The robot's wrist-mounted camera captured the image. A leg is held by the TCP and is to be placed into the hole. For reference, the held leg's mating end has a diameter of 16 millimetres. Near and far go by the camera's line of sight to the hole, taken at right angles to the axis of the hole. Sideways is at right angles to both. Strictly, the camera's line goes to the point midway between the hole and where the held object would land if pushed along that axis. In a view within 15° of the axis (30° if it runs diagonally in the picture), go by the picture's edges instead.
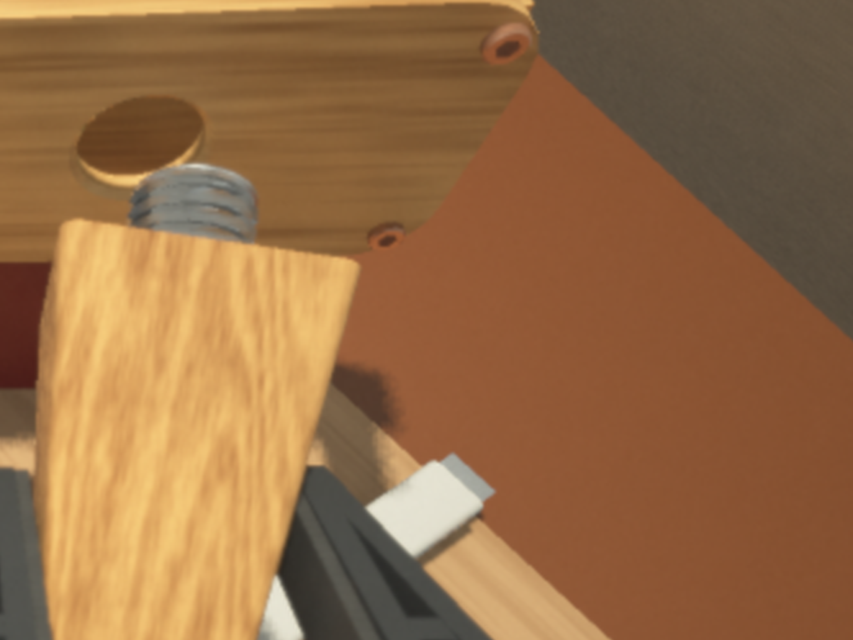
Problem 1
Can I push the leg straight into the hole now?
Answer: No. Swing the leg's tail end 15° to the right and 8° toward the viewer, pivoting on its tip. Shift the leg 5.7 mm to the left and 2.3 mm away from the viewer. Then slide it straight in.
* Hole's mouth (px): (140, 151)
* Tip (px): (194, 196)
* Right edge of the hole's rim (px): (206, 134)
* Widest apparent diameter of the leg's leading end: 119 px
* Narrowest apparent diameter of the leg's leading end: 61 px
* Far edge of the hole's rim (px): (148, 192)
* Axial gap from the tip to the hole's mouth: 12.2 mm
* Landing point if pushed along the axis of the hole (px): (182, 128)
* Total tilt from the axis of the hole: 17°
